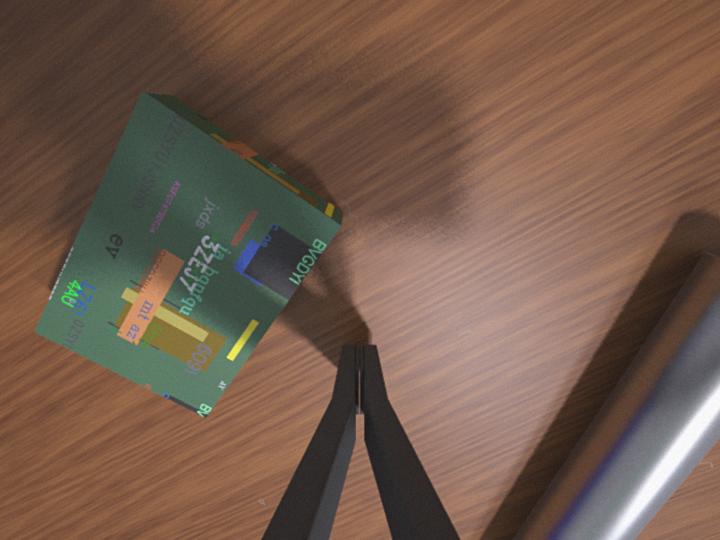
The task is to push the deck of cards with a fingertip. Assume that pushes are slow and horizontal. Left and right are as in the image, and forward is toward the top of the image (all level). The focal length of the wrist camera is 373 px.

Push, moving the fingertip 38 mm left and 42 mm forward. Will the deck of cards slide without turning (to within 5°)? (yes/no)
no

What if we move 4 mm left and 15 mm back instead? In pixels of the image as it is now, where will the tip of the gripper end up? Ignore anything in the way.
(347, 399)

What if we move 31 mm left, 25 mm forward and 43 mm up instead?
(219, 390)
